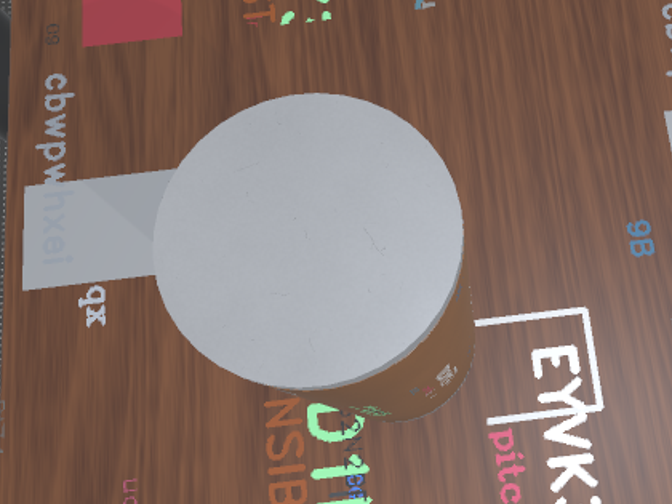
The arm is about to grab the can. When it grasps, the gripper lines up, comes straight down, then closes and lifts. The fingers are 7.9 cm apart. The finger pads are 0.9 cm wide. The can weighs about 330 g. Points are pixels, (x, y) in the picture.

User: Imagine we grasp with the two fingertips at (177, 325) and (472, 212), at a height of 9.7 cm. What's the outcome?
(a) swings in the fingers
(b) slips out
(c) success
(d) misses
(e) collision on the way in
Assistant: c
